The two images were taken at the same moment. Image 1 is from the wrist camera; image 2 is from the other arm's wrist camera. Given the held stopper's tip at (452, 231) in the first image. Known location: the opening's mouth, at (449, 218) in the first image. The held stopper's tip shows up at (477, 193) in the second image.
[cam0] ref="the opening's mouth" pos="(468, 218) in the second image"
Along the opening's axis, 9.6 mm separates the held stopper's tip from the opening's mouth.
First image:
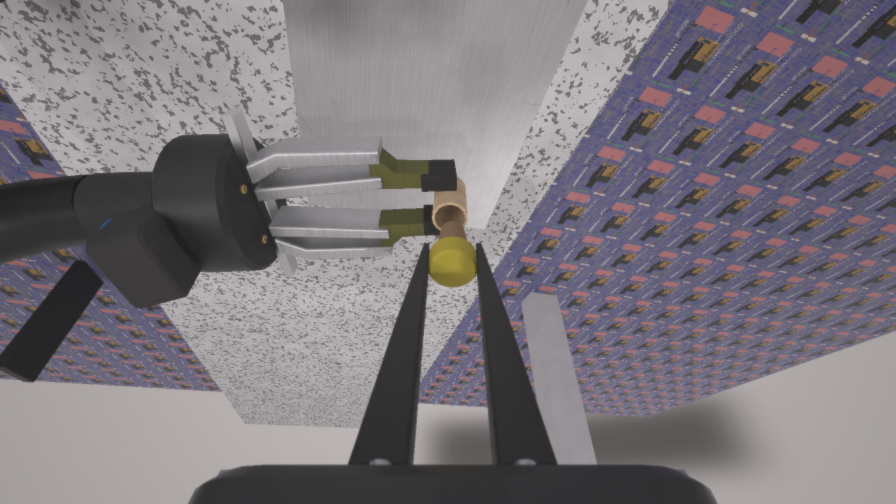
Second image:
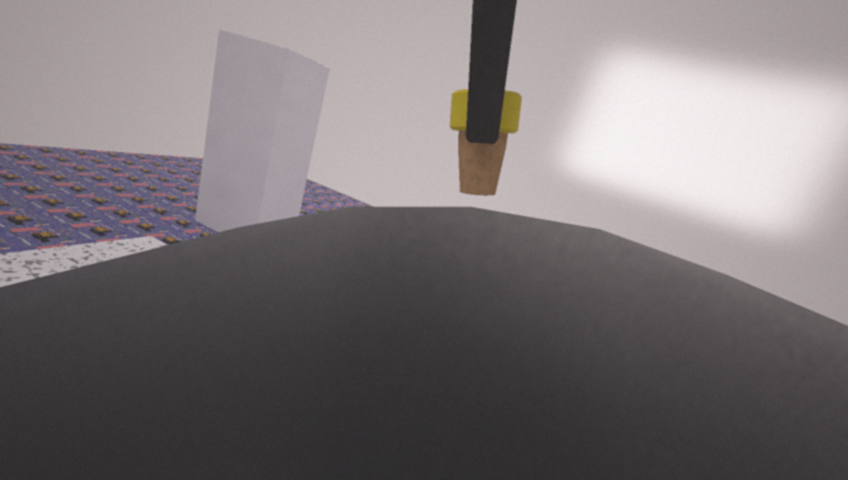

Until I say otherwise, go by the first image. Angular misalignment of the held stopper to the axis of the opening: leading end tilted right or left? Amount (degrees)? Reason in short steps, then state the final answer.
Leading end at (452, 231)
30 mm back along its center line: (452, 265)
If it were straight, that would be at (452, 265)
The difference has a component of 0.0 px left
At about 2.04 px/mm, that's 0.0 / 2.04 = 0.0 mm
Its rear end leans asin(0.0 / 30) = 0° that way
Answer: 0°
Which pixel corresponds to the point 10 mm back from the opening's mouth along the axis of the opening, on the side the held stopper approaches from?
(449, 228)
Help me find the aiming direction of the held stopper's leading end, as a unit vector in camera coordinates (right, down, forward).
[0.00, -0.62, 0.79]
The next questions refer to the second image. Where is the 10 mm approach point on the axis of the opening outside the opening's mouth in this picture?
(471, 192)
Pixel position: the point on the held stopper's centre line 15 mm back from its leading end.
(481, 150)
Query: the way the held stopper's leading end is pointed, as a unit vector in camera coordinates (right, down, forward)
[-0.05, 0.96, 0.29]
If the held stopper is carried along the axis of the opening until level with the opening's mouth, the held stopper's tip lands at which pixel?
(475, 218)
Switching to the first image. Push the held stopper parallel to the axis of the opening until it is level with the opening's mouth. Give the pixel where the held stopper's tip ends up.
(452, 222)
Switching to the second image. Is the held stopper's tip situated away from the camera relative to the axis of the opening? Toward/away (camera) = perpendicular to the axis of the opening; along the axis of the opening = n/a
Yes
